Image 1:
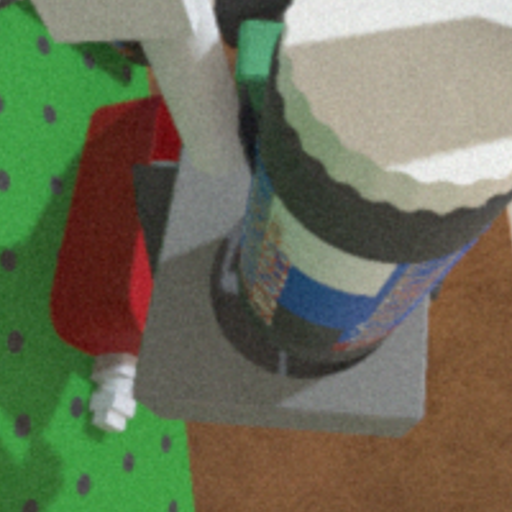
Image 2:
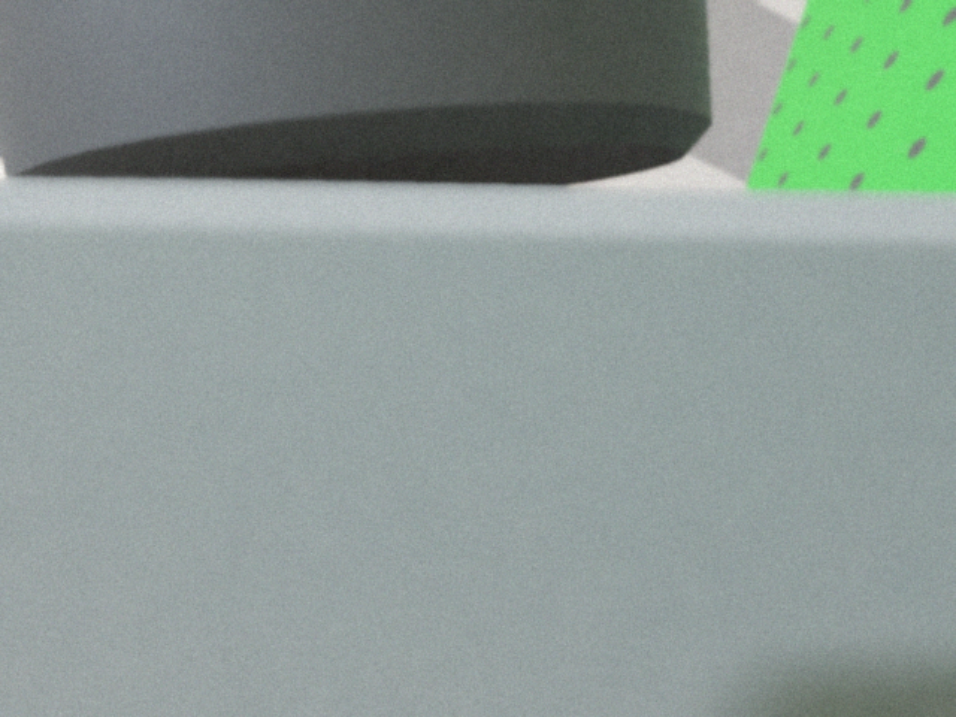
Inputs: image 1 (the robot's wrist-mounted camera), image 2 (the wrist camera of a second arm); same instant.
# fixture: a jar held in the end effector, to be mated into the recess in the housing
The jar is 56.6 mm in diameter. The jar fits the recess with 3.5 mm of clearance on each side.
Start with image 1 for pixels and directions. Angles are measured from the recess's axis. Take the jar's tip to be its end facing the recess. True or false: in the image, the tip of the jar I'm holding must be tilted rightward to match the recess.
True
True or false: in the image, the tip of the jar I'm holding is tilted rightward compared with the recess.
False
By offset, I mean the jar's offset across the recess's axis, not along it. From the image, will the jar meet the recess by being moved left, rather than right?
Yes
